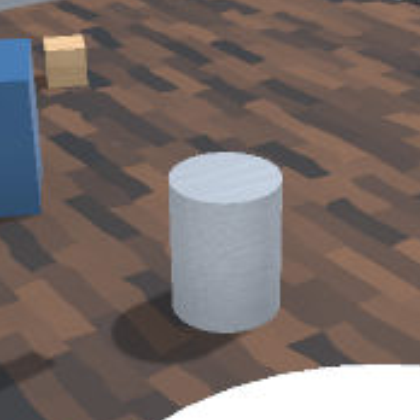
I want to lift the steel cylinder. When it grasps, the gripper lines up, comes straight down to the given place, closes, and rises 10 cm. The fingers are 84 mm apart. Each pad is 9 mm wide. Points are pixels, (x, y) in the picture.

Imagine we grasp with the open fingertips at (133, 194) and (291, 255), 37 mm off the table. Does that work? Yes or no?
Yes
